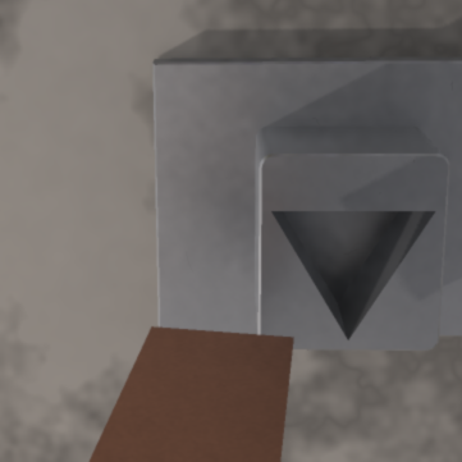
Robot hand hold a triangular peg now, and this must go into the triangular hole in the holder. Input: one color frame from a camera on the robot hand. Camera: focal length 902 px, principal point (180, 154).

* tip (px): (221, 369)
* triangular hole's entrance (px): (351, 255)
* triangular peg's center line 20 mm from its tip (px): (203, 439)
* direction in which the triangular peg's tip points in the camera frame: [0.17, -0.24, 0.95]
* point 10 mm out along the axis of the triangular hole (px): (359, 278)
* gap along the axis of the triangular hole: 16.9 mm

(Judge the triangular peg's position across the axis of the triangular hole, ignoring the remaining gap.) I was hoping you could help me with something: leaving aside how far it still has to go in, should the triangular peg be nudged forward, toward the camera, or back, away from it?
forward

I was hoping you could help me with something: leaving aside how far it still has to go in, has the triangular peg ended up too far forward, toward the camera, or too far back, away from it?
back

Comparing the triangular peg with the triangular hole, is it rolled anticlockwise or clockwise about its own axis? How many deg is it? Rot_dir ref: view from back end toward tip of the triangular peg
clockwise, 1°

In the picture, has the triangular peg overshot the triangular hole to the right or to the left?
It has overshot to the left.

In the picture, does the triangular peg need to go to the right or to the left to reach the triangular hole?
It needs to go to the right.

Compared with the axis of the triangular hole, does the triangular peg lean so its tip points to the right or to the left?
right

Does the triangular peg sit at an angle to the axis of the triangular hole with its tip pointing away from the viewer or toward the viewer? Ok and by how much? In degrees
away, 1°
